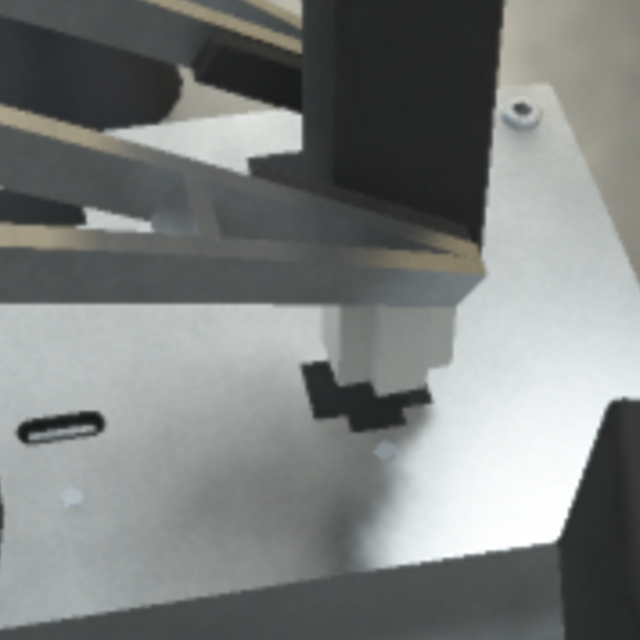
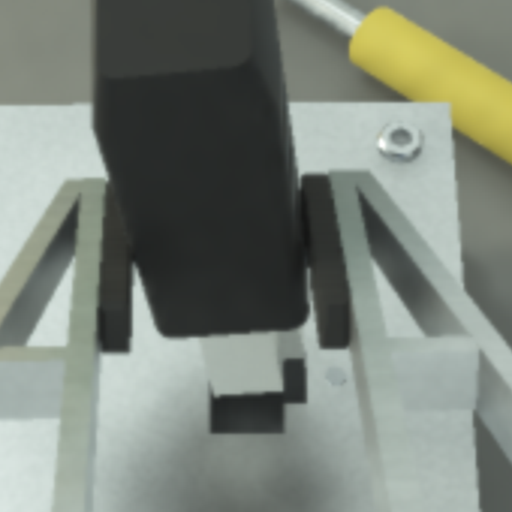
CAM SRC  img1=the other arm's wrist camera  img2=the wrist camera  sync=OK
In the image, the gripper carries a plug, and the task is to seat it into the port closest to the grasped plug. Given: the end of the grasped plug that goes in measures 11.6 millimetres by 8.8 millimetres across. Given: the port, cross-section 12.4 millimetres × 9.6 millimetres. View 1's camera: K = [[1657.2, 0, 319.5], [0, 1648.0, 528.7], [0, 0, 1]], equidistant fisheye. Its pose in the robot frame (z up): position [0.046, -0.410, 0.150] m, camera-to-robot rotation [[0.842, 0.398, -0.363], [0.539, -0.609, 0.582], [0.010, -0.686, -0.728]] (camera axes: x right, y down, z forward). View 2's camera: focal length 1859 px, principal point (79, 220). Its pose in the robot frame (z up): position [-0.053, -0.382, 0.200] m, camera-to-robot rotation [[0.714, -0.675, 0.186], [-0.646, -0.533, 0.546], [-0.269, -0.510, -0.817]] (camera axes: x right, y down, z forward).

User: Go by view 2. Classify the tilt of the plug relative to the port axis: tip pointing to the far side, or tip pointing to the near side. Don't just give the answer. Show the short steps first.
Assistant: If it were straight, the plug would be seen about 28° from end-on
It's seen about 26° from end-on
Its rear end leans 28 - 26 = 2° to the near side, so its tip points to the far side
Final answer: far side
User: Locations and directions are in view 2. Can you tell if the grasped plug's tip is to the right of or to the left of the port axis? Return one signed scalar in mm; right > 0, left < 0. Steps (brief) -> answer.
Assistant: Tip at (246, 339), port at (246, 376)
Gap along the axis ≈ 4.5 mm
Pushed straight in, it lands at (246, 360)
Its miss has a component of 0.5 px left
Scale that way ≈ 10.15 px/mm
Offset = 0.5 / 10.15 = 0.0 mm
Final answer: 0.0
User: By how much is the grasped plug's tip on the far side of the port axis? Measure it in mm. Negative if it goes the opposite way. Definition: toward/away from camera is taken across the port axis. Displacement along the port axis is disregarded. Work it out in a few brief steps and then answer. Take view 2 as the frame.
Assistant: View 2: tip at (246, 339), port at (246, 376)
View 1: tip at (386, 354), port at (366, 383)
Let g be the gap along the axis, d the offset away from view 2's camera, and s the offset to the right in view 2
s ≈ 0.0 mm
In view 2 it looks 3.5 mm out along the axis: 0.45 g + 0.89 d = 3.5
In view 1 it looks 3.2 mm out along the axis: 0.61 g + 0.25 d - 0.75 s = 3.2
Solving: g = 4.6 mm, d = 1.6 mm
Final answer: +1.6
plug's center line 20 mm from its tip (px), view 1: (392, 204)
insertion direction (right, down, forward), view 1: [-0.05, 0.53, 0.84]
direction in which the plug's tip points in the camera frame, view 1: [0.00, 0.61, 0.80]
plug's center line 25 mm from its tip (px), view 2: (218, 213)
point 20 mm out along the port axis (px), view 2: (246, 275)
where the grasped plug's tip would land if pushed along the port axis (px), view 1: (382, 380)
